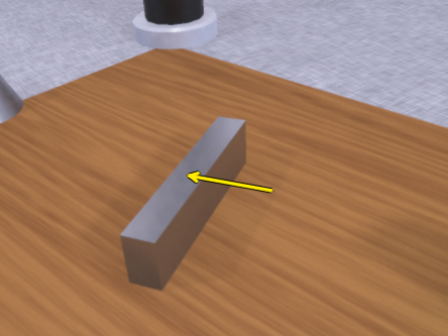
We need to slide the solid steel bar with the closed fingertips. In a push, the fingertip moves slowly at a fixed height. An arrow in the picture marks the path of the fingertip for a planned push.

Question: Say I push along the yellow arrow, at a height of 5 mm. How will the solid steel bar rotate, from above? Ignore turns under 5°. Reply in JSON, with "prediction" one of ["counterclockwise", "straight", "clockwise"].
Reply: {"prediction": "counterclockwise"}
